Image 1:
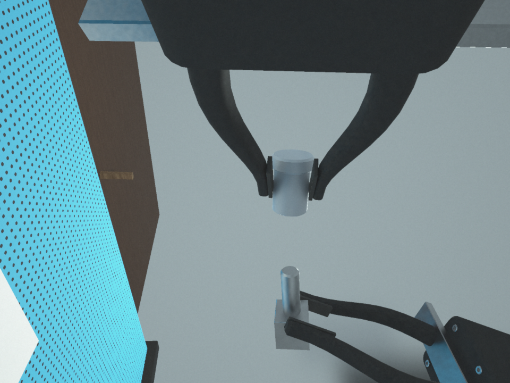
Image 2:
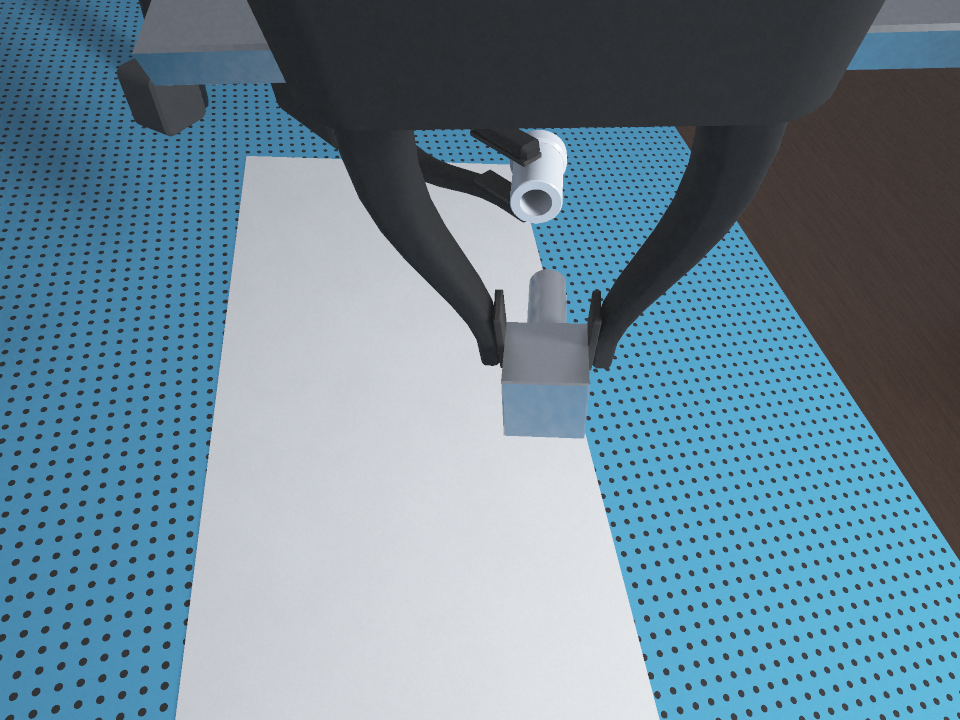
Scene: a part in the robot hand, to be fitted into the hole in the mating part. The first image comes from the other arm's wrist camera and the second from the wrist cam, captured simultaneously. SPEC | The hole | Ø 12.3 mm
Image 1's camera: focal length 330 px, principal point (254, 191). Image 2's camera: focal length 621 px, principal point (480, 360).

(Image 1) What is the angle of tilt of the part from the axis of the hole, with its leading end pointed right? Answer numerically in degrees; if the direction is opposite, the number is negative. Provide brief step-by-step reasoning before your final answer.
Leading end at (289, 270)
30 mm back along its center line: (291, 307)
If it were straight, that would be at (287, 307)
The difference has a component of 4.5 px right
At about 1.49 px/mm, that's 4.5 / 1.49 = 3.0 mm
Its rear end leans asin(3.0 / 30) = 6° that way, so its leading end points left
So: -6
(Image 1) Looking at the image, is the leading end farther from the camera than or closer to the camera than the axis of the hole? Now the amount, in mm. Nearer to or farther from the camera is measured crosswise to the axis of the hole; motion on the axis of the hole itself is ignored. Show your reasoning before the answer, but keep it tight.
Image 1: leading end at (289, 270), hole at (289, 209)
Image 2: leading end at (547, 281), hole at (535, 202)
Let g be the gap along the axis, d the offset away from image 1's camera, and s the offset to the right in image 1
s ≈ 2.6 mm
In image 1 it looks 39.2 mm out along the axis: 0.91 g - 0.42 d = 39.2
In image 2 it looks 5.3 mm across the axis (right is positive): 1.0 d - 0.05 s = 5.3
Solving: g = 45.6 mm, d = 5.4 mm
So: farther, 5.4 mm
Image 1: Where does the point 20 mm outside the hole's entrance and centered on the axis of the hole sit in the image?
(287, 239)
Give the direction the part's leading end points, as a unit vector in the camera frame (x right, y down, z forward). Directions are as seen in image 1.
[-0.08, -0.93, -0.37]
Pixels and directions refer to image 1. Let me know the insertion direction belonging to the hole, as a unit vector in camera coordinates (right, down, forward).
[0.02, -0.93, -0.38]
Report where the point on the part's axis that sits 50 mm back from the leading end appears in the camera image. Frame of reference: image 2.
(544, 395)
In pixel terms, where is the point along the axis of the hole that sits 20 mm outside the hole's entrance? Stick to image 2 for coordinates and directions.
(534, 237)
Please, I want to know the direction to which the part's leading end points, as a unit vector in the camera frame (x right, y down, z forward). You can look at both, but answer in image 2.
[0.09, -0.71, 0.70]
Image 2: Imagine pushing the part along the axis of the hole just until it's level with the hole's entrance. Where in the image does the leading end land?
(550, 197)
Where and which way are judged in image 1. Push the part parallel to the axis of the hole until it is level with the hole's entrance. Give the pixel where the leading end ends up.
(294, 205)
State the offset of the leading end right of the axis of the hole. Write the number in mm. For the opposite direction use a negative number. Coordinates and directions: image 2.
5.3
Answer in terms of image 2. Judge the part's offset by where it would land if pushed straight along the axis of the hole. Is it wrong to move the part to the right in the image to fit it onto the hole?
Yes
